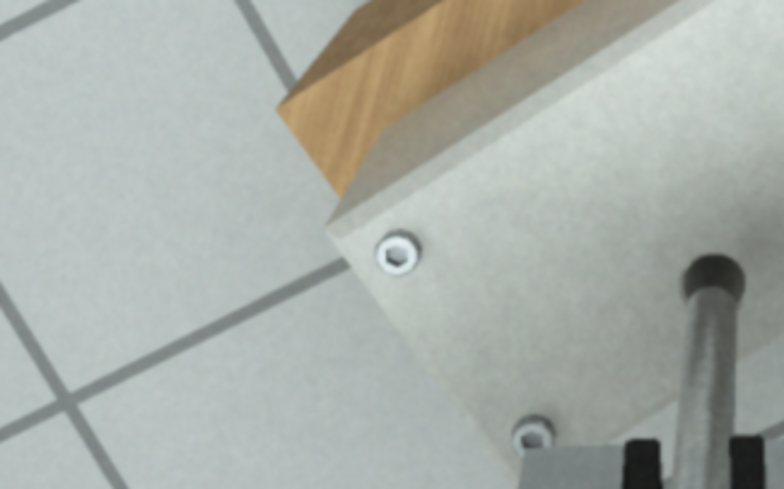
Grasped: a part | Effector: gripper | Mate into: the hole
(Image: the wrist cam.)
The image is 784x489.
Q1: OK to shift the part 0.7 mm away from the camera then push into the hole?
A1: Yes. It's already straight, so go ahead.
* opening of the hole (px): [714, 285]
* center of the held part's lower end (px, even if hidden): [712, 307]
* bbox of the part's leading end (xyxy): [693, 290, 730, 325]
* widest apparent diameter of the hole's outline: 63 px
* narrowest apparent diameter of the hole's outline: 59 px
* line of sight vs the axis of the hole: 25 deg
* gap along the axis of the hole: 6.3 mm
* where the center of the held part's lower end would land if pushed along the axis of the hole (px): [713, 278]
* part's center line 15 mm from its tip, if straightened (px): [709, 389]
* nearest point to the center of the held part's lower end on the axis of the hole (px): [713, 315]
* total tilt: 1 deg
